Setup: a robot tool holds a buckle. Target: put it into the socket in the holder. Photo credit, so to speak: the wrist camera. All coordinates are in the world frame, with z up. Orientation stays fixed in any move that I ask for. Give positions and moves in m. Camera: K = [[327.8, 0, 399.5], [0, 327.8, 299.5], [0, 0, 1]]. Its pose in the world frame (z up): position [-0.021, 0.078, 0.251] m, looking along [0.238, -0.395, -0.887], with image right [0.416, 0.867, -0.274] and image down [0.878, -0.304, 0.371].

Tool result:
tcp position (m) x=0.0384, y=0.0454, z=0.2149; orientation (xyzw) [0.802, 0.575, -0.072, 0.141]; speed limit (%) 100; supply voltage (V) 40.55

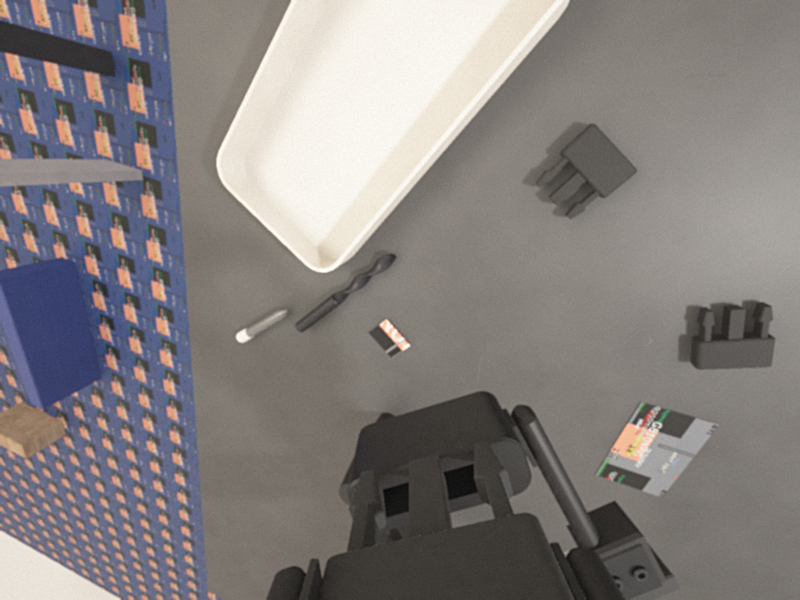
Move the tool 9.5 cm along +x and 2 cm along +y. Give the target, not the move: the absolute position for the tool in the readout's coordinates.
x=0.1334, y=0.0654, z=0.2149
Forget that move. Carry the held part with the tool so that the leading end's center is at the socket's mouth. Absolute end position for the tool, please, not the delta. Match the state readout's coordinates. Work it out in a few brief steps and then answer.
Now at x=0.0384, y=0.0454, z=0.2149
Move by x=0.0084, y=-0.0019, z=-0.0015
x: 0.0384 + 0.0084 = 0.0468
y: 0.0454 - 0.0019 = 0.0435
z: 0.2149 - 0.0015 = 0.2134
So: x=0.0468, y=0.0435, z=0.2134
